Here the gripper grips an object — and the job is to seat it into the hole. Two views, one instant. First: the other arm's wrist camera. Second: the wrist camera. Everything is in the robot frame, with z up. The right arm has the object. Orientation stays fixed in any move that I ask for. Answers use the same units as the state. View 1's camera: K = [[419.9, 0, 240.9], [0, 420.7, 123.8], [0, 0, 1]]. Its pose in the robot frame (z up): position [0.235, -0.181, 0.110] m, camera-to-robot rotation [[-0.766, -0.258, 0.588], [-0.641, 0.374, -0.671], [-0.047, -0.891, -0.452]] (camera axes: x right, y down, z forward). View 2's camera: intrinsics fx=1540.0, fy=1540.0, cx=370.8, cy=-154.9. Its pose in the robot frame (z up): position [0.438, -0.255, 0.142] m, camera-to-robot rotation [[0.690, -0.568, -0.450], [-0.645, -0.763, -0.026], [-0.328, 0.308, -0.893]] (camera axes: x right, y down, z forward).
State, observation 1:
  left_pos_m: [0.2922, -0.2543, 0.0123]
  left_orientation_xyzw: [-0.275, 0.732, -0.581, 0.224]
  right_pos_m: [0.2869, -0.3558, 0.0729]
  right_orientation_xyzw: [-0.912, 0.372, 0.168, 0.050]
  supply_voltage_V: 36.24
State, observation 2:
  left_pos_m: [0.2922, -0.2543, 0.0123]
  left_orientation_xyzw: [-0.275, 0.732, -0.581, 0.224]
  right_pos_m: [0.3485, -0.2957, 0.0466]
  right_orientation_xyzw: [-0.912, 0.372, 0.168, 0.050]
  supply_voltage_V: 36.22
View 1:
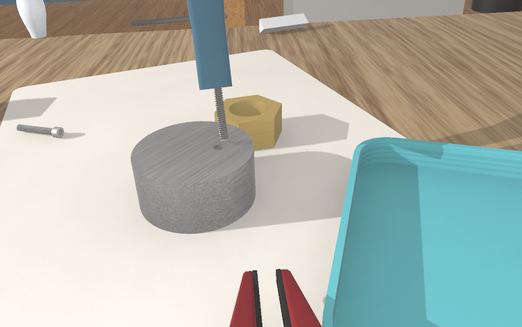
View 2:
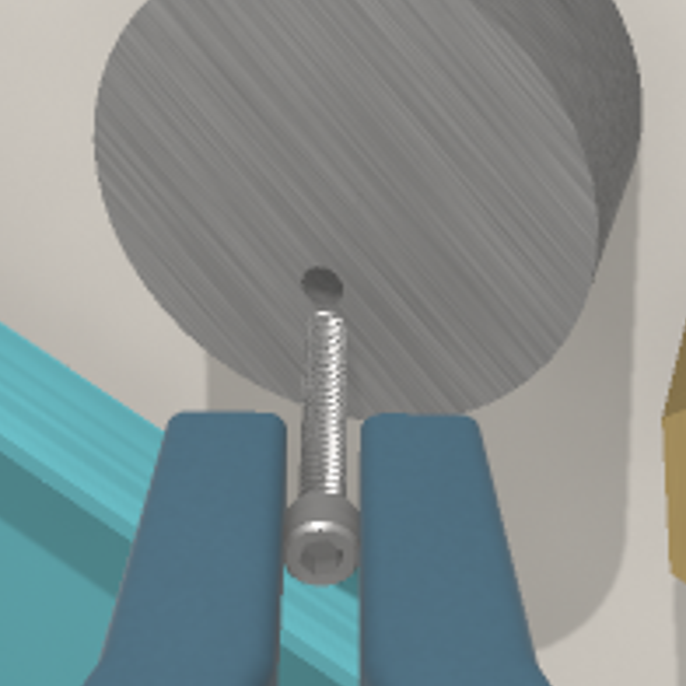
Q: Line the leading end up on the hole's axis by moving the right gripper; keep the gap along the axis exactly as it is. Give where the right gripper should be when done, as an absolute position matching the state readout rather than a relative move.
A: [0.3494, -0.2929, 0.0466]

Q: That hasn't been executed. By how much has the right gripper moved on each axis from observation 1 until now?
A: [0.0616, 0.0601, -0.0263]

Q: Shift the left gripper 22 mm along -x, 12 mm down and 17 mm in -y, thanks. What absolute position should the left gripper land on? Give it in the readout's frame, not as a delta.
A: [0.2702, -0.2713, 0.0003]

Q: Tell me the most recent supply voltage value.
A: 36.22 V
